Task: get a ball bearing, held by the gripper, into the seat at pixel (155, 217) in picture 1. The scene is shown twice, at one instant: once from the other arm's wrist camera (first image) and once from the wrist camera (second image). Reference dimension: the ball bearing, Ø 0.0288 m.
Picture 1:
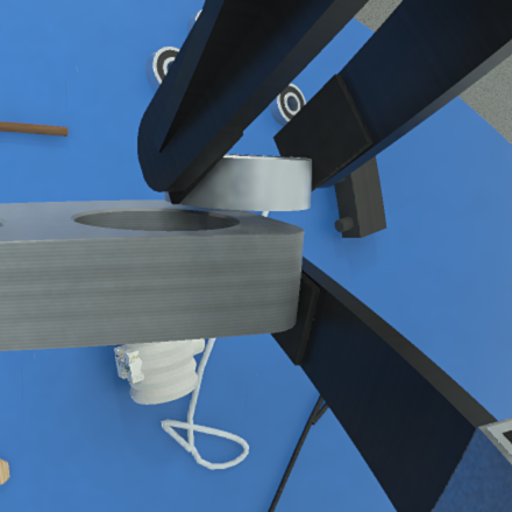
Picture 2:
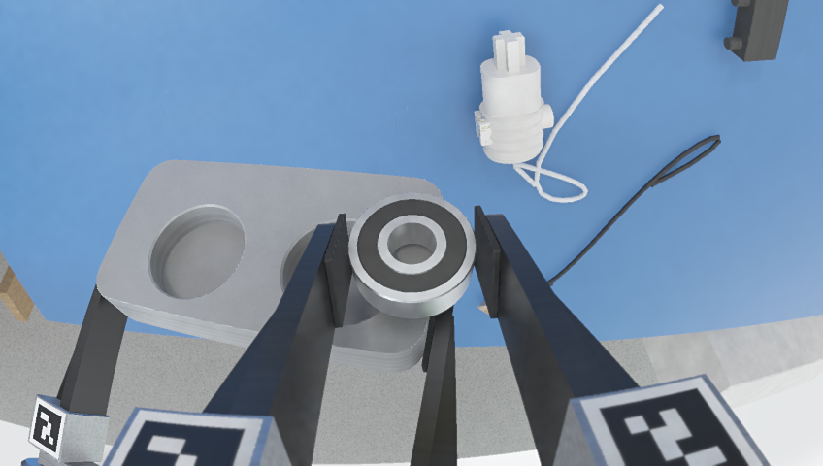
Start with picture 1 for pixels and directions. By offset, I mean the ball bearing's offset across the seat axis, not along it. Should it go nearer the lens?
Yes

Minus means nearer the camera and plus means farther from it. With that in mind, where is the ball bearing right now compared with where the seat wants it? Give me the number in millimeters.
+9 mm

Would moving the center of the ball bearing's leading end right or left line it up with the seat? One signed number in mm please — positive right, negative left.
-15

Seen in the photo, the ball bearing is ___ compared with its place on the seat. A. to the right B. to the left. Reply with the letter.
A
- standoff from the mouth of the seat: 3 mm
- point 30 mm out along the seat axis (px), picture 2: [316, 193]
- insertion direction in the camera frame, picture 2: [0.02, 0.55, 0.84]
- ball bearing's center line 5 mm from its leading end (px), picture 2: [412, 252]
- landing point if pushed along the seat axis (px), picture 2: [412, 268]
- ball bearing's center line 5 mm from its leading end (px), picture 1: [238, 175]
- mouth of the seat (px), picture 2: [339, 269]
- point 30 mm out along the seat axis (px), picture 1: [153, 50]
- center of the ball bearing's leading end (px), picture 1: [237, 201]
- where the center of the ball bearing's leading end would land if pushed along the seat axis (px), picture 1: [236, 214]
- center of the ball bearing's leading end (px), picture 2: [412, 262]

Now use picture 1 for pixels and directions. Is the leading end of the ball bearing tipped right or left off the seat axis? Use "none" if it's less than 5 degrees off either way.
none
